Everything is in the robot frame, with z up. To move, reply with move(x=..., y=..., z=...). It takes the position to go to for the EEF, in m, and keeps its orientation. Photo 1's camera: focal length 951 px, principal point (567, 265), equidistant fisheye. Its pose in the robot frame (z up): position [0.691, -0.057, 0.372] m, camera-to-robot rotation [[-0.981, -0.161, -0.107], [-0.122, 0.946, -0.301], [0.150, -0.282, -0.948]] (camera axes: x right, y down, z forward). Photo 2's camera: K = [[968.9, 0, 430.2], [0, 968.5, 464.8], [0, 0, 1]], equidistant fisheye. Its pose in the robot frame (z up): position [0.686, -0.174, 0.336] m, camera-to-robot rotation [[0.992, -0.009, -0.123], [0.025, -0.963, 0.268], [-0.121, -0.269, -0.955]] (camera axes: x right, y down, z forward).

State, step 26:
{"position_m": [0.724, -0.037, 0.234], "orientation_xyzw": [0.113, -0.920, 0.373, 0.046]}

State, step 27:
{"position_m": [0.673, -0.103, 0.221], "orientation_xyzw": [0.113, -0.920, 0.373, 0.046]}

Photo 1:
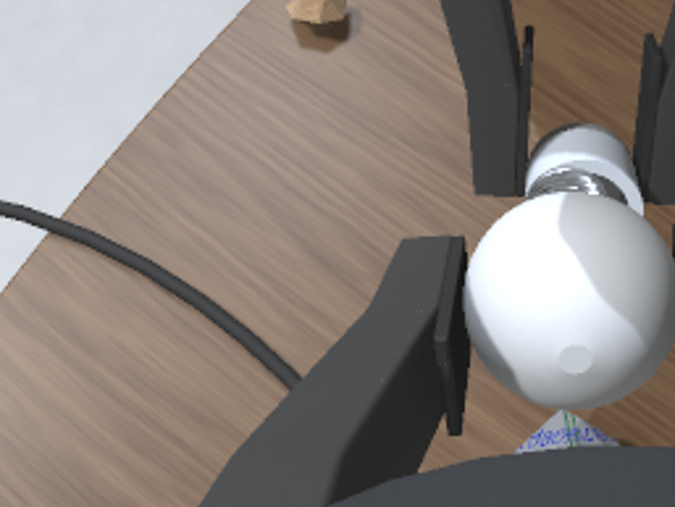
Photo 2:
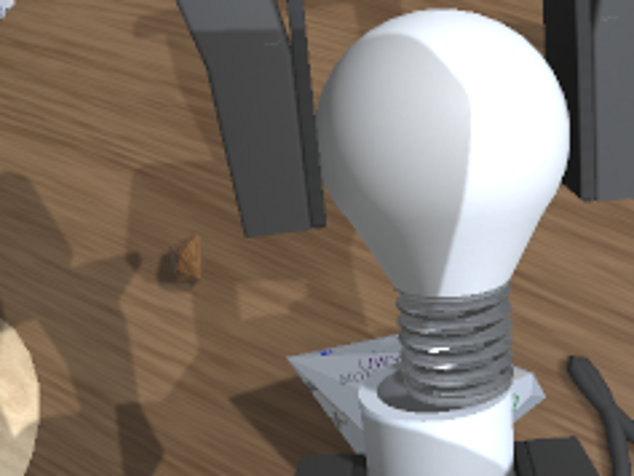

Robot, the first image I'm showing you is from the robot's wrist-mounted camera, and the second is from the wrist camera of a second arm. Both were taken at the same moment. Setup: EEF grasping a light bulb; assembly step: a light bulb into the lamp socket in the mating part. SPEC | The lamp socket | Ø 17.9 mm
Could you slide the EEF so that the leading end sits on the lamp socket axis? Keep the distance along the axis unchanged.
move(x=0.669, y=-0.102, z=0.220)

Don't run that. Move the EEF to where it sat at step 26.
move(x=0.724, y=-0.037, z=0.234)
